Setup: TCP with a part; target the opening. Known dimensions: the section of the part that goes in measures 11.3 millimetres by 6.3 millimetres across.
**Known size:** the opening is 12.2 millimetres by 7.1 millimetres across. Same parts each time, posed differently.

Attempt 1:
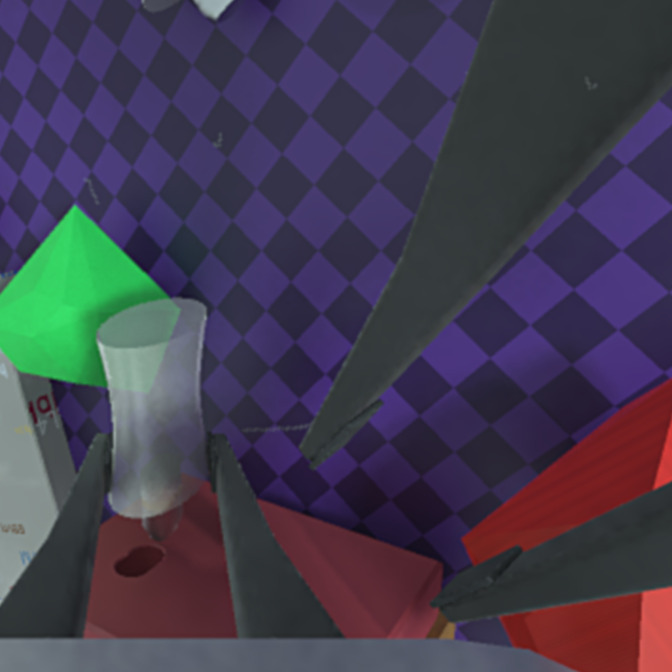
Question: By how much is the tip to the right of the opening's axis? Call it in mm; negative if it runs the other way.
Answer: 5.2
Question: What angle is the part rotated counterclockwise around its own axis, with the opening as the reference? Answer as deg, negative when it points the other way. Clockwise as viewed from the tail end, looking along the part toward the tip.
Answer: 11
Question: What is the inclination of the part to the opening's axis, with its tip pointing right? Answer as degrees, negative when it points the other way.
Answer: 1
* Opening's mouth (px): (140,559)

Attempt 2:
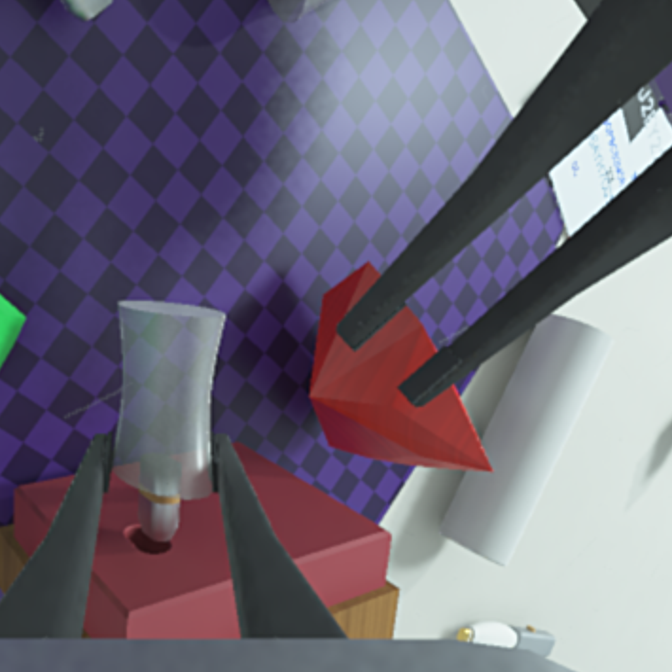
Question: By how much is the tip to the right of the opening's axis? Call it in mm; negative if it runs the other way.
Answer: 1.9
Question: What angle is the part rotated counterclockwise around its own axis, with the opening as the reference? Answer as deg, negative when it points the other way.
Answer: -4
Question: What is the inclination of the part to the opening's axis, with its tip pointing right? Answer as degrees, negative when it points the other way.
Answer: 0
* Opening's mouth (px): (147,538)
